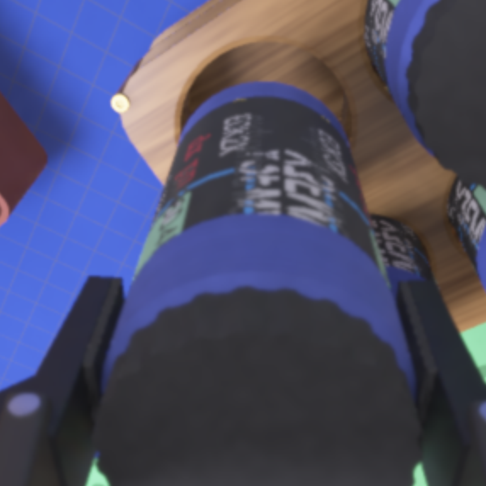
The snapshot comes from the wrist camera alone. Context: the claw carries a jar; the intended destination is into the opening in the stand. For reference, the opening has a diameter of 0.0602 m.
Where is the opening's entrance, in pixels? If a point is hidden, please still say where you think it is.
(265,133)
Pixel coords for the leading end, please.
(262,168)
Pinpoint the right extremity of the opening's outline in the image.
(351,133)
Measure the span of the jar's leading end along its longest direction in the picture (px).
162 px
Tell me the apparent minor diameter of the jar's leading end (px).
153 px
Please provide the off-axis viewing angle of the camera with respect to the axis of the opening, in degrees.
19°
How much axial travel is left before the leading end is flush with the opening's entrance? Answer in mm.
17.8 mm
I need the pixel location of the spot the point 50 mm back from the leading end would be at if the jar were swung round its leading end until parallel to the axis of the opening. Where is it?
(261,242)
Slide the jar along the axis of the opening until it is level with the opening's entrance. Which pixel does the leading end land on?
(263,149)
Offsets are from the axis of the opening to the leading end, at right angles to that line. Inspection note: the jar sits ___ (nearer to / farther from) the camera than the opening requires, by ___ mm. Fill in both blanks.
Farther from, 5.8 mm
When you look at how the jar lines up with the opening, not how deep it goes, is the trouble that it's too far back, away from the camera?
Yes
